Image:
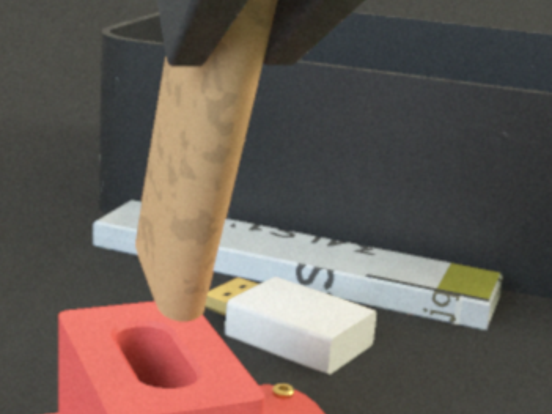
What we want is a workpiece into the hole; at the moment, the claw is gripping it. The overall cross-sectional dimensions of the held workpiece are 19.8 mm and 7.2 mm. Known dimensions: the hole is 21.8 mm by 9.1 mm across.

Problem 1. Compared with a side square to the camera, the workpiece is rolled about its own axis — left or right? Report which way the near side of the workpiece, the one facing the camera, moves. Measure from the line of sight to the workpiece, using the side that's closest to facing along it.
right
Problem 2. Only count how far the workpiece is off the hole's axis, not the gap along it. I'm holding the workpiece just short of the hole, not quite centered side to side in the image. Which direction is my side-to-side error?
Rightward.
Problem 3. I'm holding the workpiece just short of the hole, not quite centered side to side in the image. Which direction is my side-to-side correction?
Leftward.
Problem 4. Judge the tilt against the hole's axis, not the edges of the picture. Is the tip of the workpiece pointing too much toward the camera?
No
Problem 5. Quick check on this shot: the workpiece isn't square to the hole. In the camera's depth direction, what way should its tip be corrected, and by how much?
Toward the camera, 20°
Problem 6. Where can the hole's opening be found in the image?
(155, 352)
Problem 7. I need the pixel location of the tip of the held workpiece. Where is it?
(167, 280)
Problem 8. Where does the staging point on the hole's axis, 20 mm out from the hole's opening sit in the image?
(159, 232)
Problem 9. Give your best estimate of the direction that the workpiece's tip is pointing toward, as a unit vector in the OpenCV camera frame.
[-0.19, 0.75, 0.63]
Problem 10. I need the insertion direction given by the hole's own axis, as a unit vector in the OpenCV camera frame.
[-0.07, 0.94, 0.34]
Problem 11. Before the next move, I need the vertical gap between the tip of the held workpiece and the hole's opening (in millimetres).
12 mm
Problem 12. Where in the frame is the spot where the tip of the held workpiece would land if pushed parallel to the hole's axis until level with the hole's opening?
(164, 353)
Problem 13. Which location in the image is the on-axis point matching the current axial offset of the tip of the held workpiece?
(157, 279)
